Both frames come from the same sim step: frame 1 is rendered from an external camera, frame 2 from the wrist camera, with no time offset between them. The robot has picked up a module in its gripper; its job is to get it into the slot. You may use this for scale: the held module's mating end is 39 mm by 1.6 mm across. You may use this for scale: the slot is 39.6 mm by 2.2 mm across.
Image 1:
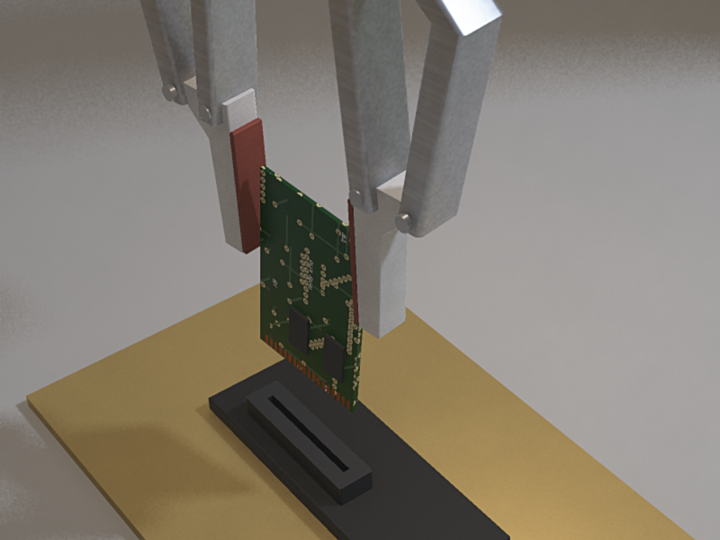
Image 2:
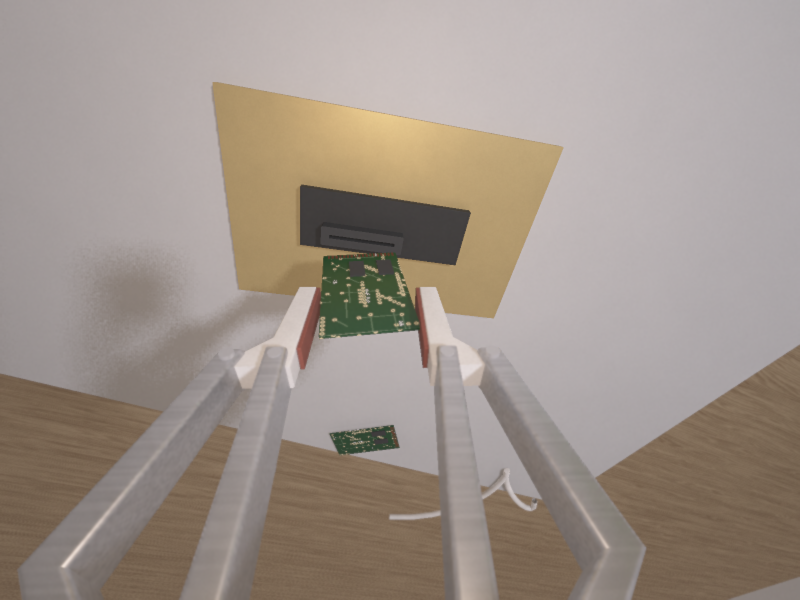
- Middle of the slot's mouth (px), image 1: [307, 432]
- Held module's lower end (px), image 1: [307, 374]
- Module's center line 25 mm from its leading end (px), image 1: [309, 313]
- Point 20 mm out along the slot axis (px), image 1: [302, 383]
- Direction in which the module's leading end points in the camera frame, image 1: [-0.05, 0.72, 0.70]
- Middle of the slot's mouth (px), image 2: [362, 241]
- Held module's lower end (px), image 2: [359, 255]
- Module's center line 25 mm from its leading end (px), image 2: [363, 278]
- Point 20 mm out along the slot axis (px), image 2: [359, 255]
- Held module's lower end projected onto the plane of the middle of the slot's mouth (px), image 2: [362, 238]
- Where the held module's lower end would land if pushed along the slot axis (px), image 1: [311, 429]

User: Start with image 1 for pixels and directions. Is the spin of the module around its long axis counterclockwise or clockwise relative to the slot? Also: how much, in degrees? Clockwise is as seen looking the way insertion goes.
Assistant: 8 degrees counterclockwise

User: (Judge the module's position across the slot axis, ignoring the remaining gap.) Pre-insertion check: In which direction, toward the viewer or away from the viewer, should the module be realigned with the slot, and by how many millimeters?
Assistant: Toward the viewer, 1 mm

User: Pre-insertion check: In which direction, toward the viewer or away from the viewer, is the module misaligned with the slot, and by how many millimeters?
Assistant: Away from the viewer, 1 mm

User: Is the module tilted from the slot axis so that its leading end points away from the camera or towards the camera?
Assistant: Away

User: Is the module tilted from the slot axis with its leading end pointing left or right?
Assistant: Left

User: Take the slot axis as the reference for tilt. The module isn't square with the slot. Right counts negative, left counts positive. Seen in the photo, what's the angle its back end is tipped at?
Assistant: -4°
